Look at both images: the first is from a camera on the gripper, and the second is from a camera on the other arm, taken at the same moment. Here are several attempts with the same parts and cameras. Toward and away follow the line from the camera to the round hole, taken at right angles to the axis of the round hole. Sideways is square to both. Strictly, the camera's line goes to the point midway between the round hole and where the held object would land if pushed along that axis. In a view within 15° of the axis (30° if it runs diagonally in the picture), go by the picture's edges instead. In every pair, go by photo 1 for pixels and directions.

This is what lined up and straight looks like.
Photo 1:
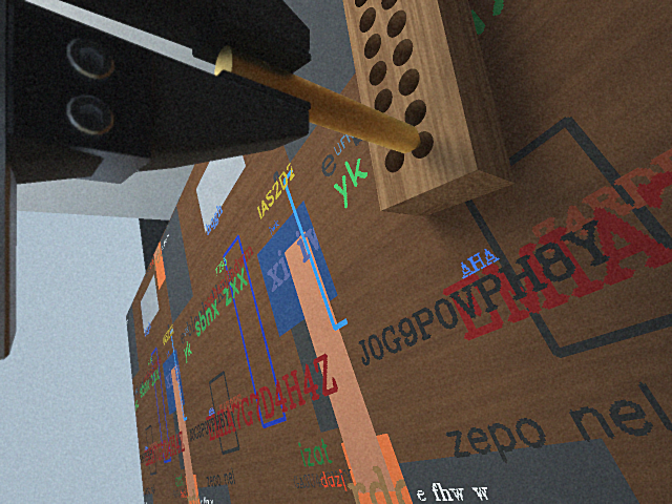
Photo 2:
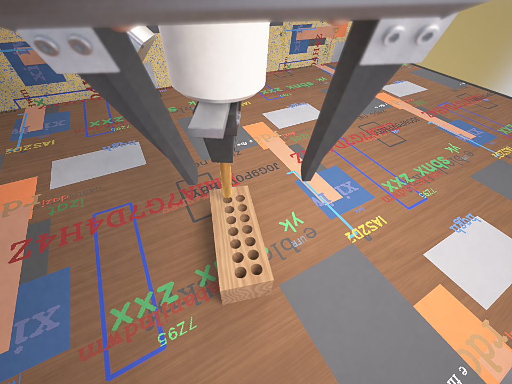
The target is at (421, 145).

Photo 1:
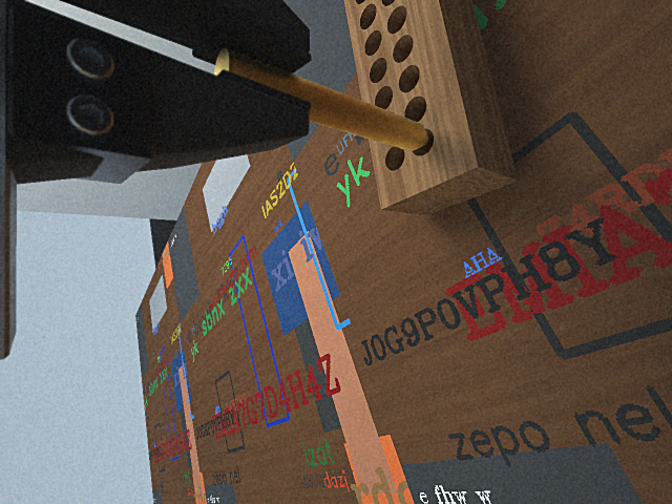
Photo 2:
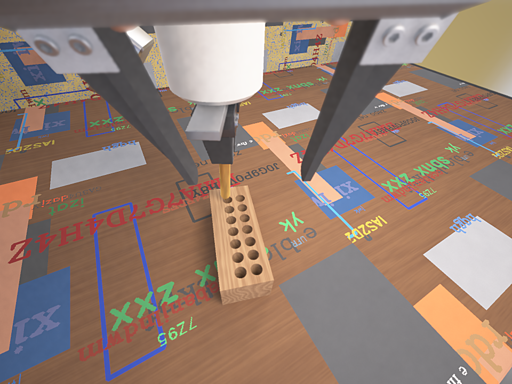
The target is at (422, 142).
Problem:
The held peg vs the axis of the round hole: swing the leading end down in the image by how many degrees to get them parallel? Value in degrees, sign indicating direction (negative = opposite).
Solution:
1.0
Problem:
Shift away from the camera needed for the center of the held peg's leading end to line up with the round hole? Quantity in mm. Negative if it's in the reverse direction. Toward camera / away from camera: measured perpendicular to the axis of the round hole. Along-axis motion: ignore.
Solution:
1.9

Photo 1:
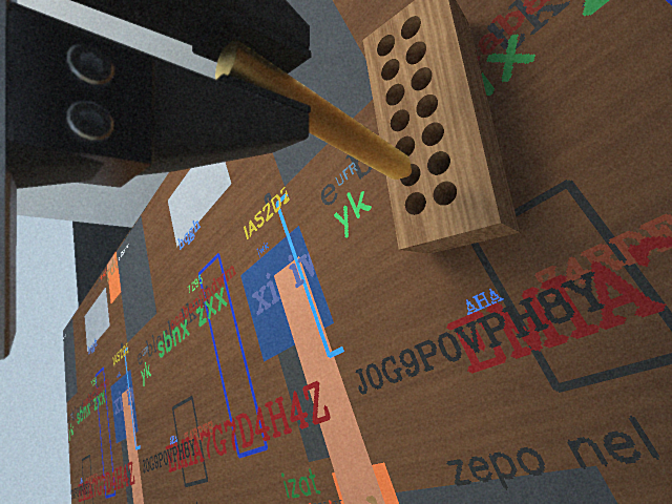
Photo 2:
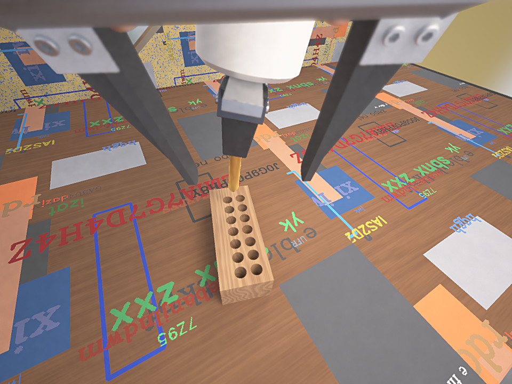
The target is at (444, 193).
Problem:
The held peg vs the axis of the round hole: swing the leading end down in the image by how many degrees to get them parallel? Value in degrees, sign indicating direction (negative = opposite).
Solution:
-2.7
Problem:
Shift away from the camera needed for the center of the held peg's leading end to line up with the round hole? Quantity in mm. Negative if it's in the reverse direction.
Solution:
-8.5

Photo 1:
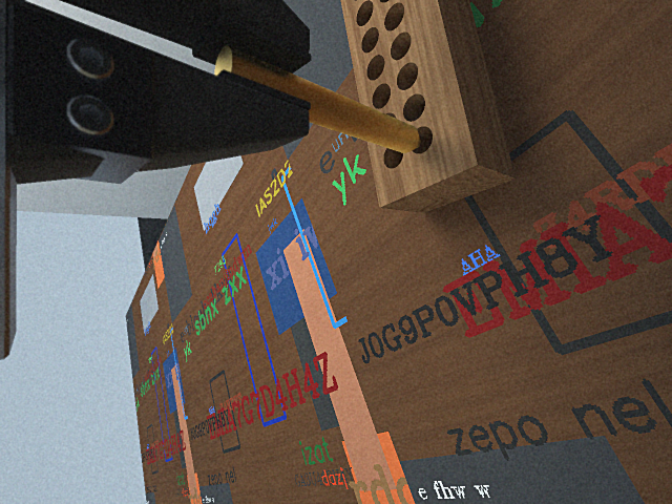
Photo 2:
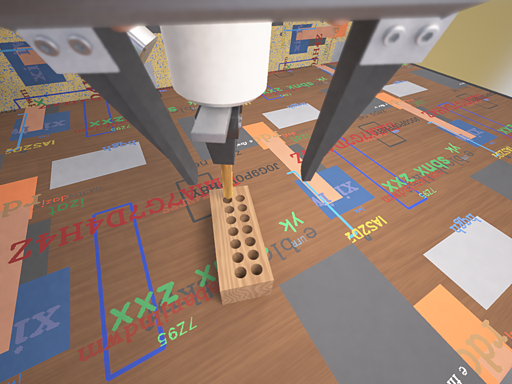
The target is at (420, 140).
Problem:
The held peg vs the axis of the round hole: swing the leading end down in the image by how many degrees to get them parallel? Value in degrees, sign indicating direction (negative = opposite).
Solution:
-0.6
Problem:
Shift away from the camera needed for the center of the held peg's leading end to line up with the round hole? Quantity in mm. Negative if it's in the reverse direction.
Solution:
-0.3

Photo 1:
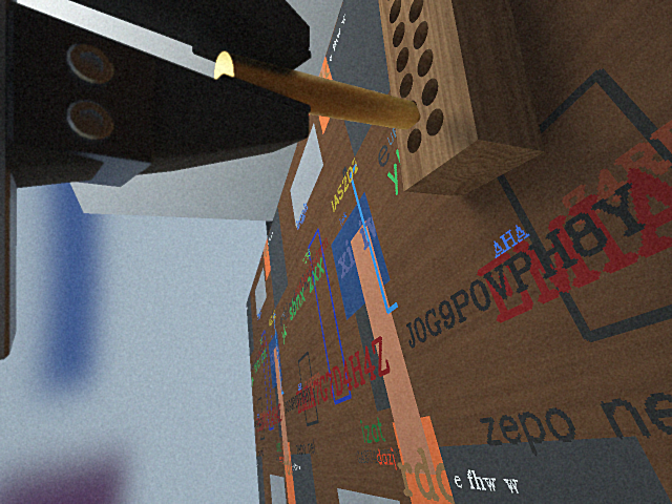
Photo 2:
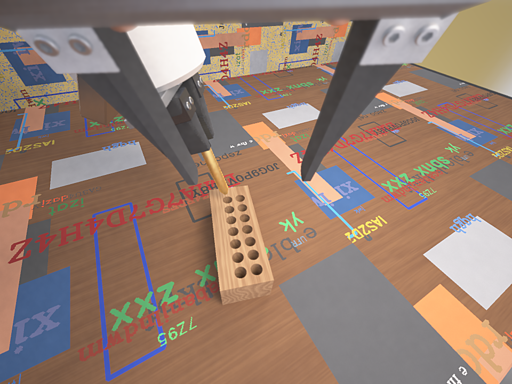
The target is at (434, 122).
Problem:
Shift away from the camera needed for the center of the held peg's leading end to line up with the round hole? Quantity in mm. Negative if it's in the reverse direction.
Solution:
1.3

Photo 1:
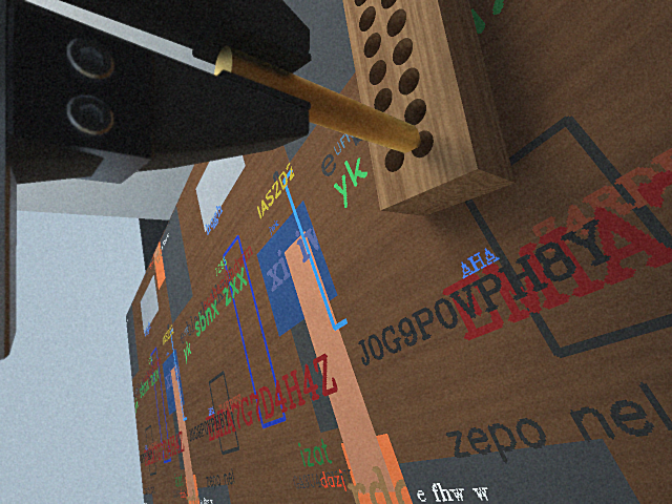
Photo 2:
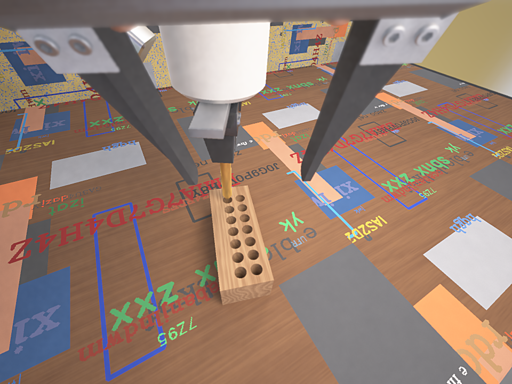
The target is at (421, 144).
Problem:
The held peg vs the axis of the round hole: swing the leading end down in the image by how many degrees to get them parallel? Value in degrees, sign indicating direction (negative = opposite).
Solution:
0.2
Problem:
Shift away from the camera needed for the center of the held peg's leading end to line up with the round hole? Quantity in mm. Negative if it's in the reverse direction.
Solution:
-0.1
